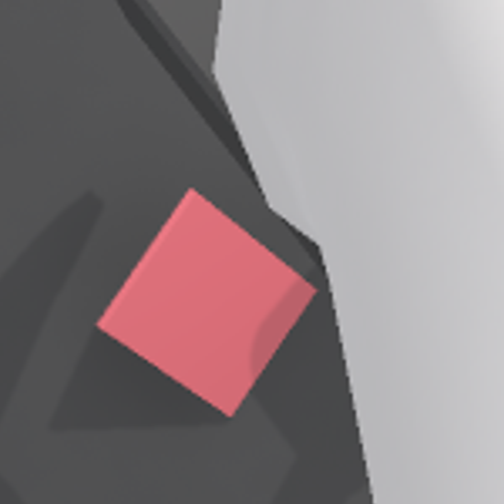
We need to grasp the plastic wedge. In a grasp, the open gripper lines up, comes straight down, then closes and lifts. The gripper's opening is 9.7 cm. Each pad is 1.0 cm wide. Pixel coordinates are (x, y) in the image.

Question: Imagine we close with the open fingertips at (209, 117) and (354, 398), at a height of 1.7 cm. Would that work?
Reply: No
